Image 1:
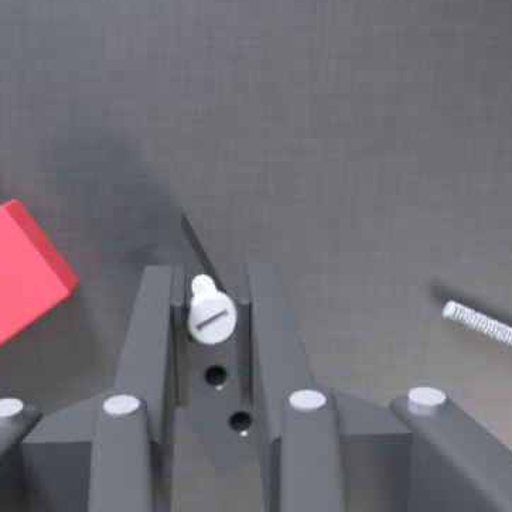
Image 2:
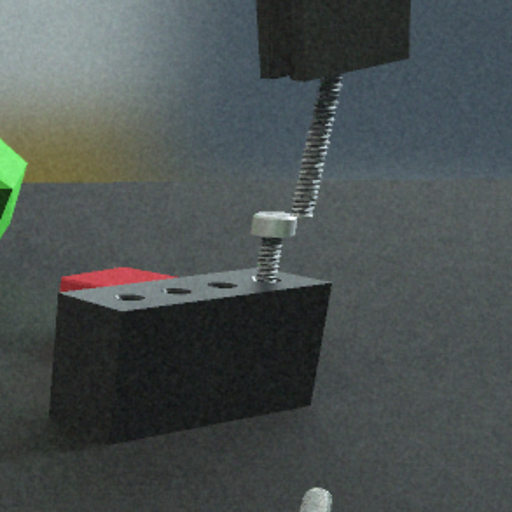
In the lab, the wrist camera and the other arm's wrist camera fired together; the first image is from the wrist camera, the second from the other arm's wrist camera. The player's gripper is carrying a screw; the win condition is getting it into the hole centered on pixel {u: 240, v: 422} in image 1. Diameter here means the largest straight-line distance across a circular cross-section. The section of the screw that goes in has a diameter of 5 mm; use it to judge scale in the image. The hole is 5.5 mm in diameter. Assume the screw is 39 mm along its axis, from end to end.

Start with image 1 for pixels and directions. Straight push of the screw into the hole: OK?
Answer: No. Tilt the screw's rear end 3° left, pivoting on its tip. Move the screw 6.8 mm right and 39.2 mm away from the camera. Then push it straight in.
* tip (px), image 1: [202, 285]
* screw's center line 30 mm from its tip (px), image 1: [209, 310]
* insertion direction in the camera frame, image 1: [0.03, -0.22, 0.98]
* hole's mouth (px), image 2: [128, 297]
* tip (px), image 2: [301, 216]
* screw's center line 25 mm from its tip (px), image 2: [326, 96]
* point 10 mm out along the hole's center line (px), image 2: [133, 251]
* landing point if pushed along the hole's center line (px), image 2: [289, 287]
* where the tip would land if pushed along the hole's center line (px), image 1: [202, 272]
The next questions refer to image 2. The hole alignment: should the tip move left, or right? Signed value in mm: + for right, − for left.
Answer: -33.9
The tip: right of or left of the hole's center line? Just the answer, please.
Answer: right
